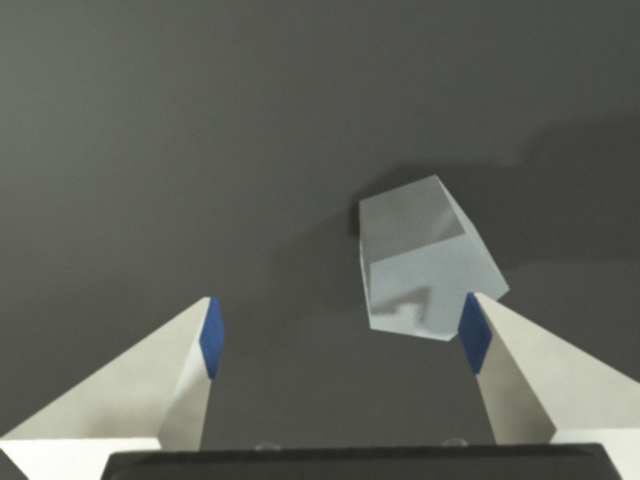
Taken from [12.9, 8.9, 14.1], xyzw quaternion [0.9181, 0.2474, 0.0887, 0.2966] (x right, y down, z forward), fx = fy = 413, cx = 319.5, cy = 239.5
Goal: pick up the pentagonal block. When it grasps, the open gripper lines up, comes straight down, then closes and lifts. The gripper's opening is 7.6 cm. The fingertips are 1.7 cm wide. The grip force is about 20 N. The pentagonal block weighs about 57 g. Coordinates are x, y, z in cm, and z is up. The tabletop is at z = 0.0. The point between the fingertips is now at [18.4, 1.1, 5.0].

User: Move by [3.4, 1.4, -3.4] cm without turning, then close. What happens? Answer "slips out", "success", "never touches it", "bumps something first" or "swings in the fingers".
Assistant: success

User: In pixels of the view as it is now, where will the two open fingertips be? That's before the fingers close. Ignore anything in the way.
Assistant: [331, 260] and [525, 257]

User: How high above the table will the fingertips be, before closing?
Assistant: 1.6 cm

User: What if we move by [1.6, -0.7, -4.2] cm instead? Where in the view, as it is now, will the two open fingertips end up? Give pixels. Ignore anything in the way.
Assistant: [267, 265] and [448, 262]

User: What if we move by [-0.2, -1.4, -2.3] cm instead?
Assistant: [213, 291] and [414, 288]

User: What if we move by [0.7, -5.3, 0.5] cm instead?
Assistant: [182, 418] and [385, 414]

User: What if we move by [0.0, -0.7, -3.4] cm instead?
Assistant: [230, 261] and [424, 258]

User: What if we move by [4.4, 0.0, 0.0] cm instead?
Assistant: [340, 359] and [557, 355]

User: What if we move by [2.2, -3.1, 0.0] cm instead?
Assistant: [243, 387] and [448, 383]
